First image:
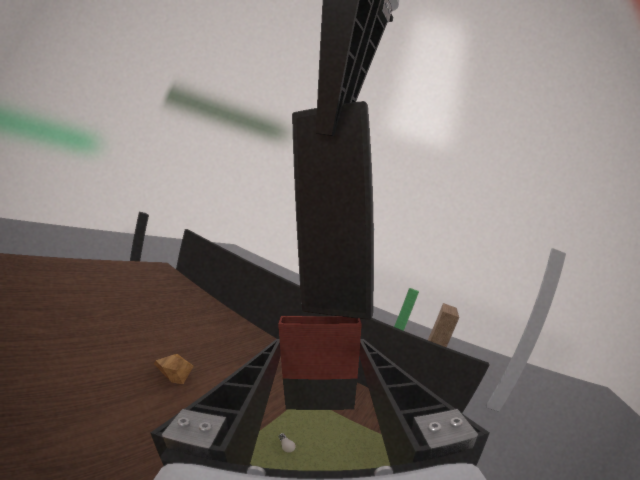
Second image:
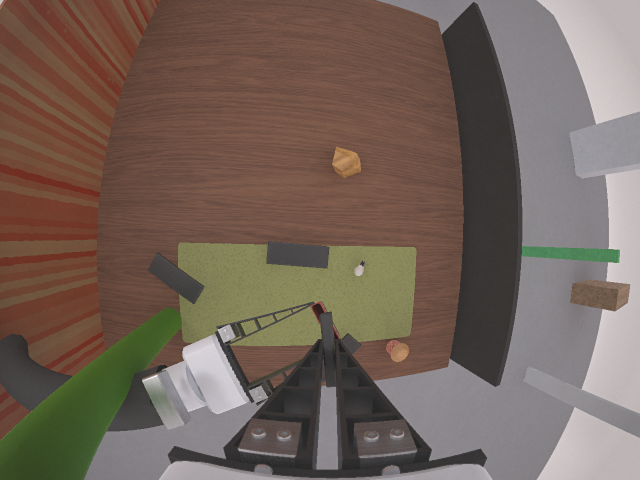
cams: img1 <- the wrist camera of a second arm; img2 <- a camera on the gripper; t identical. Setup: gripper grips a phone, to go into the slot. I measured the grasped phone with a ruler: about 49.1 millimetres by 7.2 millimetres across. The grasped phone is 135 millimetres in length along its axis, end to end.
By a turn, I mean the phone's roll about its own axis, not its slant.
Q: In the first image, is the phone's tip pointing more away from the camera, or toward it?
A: Away
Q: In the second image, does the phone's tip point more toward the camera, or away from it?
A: Away
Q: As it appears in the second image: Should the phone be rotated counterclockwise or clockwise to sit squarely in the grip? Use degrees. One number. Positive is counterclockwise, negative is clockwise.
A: -6
